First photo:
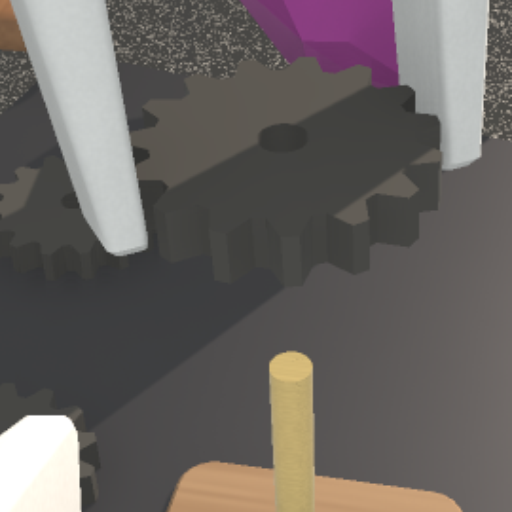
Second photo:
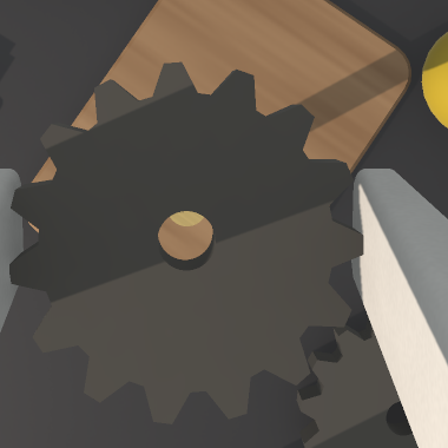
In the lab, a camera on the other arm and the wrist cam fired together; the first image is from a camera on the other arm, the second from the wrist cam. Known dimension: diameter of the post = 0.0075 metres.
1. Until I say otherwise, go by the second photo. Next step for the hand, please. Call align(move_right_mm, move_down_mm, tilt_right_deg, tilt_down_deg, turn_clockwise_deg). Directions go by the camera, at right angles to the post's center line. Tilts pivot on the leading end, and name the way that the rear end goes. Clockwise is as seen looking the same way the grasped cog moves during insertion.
align(0.2, 0.0, -1, -1, 0)
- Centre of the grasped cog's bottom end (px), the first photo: [286, 185]
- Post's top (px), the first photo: [290, 366]
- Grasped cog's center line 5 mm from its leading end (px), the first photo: [284, 158]
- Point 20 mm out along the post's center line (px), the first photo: [287, 277]
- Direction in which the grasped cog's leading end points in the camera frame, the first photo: [0.01, 0.79, 0.61]
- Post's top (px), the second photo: [186, 205]
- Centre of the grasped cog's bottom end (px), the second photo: [185, 231]
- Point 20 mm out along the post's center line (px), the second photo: [186, 217]
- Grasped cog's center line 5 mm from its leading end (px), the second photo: [185, 236]
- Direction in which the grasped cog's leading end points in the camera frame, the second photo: [-0.02, 0.08, 1.00]
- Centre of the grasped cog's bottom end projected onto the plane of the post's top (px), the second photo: [185, 205]
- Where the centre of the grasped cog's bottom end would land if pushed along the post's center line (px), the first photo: [291, 366]
